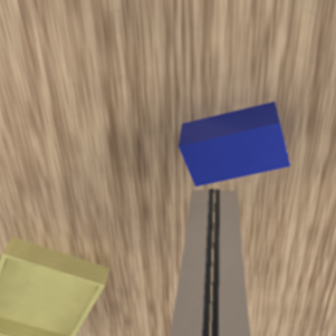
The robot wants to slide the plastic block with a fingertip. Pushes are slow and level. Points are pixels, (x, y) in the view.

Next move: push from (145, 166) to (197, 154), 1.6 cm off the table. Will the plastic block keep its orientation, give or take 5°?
Yes.
